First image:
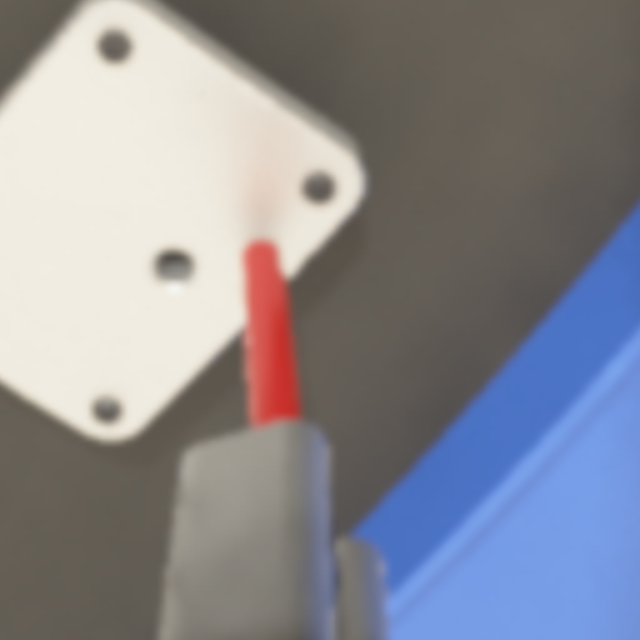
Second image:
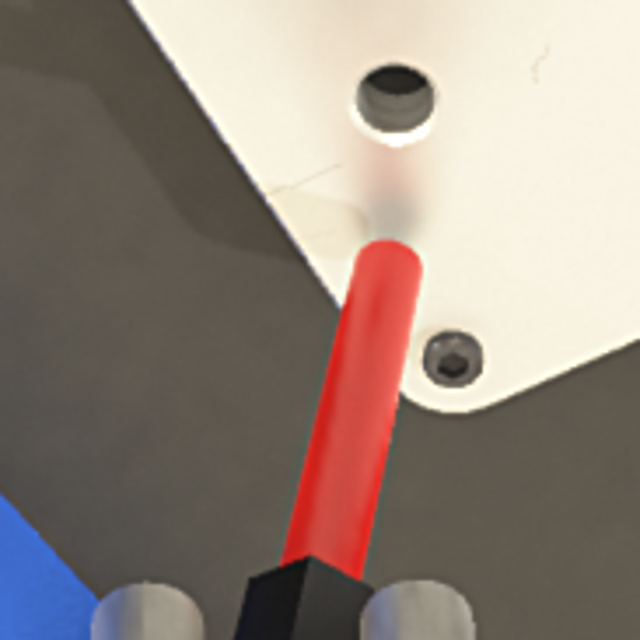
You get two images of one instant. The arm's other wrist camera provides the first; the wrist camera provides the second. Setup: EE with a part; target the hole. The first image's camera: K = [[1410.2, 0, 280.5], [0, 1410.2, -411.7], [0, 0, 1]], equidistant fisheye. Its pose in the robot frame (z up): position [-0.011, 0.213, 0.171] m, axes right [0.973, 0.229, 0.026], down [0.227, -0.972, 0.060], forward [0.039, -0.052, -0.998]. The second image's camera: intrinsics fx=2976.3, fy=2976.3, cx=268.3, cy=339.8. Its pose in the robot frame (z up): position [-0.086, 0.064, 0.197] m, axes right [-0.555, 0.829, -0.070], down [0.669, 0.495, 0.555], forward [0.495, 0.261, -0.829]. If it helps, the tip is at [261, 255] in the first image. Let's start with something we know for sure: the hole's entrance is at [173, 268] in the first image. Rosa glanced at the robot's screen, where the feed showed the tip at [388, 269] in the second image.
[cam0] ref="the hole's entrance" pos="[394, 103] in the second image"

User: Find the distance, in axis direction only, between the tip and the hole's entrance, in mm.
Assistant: 3.4

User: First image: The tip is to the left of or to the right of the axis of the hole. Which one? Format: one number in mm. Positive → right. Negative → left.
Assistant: +10.8

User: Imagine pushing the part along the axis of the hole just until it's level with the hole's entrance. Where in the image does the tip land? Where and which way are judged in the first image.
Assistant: [260, 241]

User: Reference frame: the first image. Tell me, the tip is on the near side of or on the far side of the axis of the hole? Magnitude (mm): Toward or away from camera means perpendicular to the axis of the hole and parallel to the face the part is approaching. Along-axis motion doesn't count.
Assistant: 4.5 mm to the near side

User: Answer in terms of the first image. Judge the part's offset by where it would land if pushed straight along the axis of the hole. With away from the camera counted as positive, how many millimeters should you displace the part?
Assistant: 4.5 mm

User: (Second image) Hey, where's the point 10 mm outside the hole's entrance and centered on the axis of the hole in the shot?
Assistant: [389, 175]

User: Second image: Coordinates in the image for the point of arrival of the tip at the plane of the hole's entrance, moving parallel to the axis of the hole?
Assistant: [390, 244]

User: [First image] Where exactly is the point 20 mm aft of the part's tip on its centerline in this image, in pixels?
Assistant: [270, 354]

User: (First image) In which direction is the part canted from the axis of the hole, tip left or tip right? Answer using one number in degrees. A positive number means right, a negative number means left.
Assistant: -2

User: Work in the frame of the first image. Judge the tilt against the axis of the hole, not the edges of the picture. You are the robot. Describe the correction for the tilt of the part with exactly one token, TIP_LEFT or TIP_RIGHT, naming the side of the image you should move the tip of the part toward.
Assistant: TIP_RIGHT

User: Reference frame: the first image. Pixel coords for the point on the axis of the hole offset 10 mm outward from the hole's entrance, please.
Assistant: [170, 309]

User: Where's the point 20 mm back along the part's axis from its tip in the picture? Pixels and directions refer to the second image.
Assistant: [352, 431]

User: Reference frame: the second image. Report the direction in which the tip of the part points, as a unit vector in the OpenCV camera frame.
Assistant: [0.15, -0.55, 0.82]

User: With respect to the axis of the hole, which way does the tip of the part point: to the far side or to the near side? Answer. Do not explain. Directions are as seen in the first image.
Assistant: Near side

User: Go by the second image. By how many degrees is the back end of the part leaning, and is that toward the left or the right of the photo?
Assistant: 5°, toward the left.

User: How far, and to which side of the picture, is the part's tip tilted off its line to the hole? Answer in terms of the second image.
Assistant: 5° to the right
